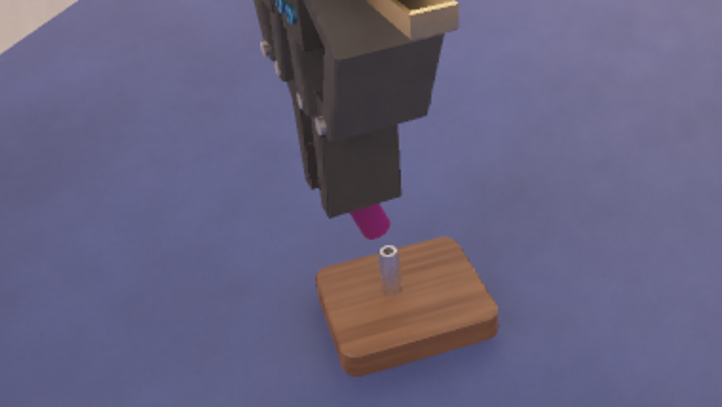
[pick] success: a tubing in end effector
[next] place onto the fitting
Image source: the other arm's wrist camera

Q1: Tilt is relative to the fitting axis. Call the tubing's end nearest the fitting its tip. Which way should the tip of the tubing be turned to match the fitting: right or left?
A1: Left
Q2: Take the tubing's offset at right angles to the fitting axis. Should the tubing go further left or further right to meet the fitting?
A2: right
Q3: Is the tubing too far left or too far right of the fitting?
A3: left
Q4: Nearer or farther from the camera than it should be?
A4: farther
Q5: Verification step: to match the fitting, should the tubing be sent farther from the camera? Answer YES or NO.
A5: NO
